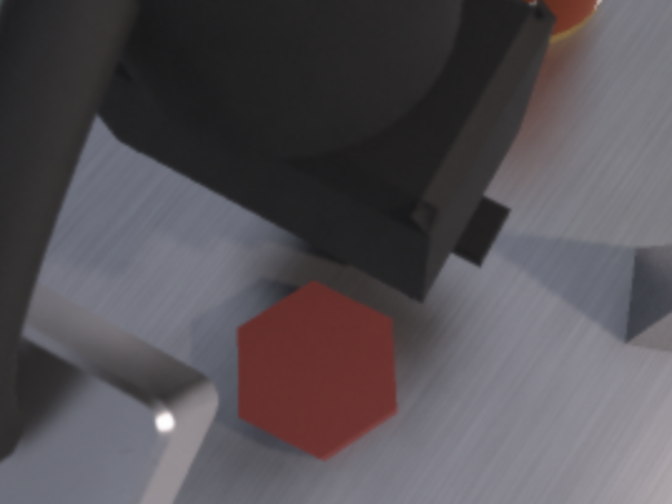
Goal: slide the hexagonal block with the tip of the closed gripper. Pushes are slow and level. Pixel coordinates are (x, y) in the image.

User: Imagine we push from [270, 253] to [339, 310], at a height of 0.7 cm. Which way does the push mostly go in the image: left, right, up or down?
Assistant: right

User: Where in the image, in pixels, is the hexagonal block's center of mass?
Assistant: [318, 371]

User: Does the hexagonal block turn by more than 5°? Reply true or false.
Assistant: true
